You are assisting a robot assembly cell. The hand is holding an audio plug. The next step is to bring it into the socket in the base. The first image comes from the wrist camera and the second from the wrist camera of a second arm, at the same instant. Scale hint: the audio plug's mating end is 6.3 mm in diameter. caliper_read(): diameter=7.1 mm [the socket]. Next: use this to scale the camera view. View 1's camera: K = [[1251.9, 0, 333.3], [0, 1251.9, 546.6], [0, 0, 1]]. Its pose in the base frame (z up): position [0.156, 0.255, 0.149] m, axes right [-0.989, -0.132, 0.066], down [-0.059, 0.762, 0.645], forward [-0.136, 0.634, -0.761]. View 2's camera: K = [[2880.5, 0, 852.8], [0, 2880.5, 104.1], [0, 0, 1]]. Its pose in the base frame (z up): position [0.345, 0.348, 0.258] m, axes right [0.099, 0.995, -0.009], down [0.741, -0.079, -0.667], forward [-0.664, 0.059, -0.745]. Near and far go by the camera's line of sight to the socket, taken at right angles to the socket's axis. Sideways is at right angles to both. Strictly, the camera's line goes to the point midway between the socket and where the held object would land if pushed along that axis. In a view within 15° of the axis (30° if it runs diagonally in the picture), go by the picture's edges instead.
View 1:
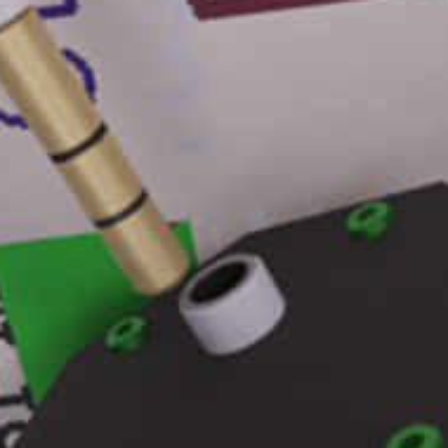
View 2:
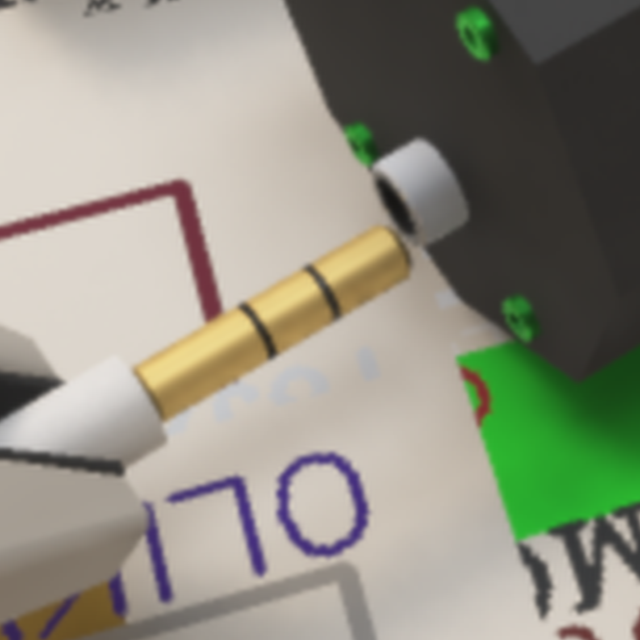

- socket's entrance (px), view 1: (218, 282)
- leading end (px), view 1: (167, 281)
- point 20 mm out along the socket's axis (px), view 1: (116, 114)
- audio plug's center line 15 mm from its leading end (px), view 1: (88, 157)
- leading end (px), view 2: (400, 247)
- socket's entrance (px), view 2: (396, 207)
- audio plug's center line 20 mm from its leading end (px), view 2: (229, 347)
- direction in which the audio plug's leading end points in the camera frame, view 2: [0.78, -0.48, 0.41]
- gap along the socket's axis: 0.26 cm
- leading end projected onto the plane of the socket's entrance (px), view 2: (421, 234)
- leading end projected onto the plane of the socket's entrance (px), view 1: (179, 300)
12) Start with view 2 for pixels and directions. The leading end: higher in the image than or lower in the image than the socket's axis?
lower
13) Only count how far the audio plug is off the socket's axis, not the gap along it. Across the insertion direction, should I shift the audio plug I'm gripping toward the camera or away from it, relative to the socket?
I should shift it away from the camera.
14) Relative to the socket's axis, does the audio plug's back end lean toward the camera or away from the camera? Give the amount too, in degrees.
0.3 degrees away
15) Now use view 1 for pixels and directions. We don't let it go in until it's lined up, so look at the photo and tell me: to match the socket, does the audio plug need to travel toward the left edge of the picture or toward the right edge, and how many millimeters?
Toward the right edge, 4.5 mm
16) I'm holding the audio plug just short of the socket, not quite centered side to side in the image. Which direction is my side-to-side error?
Leftward.
